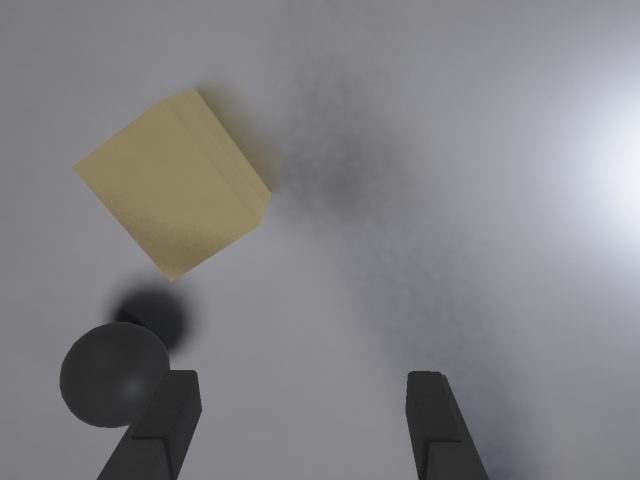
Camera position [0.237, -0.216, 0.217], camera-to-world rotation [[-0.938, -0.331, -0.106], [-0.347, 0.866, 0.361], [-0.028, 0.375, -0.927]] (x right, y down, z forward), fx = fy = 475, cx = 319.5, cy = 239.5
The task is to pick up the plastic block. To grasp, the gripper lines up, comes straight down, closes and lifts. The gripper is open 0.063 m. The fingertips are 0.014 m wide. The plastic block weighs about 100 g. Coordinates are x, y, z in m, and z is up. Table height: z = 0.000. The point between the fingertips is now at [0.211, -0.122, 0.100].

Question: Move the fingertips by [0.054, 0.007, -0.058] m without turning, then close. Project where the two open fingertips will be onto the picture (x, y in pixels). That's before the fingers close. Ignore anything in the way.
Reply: [105, 271] and [257, 270]

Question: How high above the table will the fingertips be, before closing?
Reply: 0.043 m

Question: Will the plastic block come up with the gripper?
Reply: No.
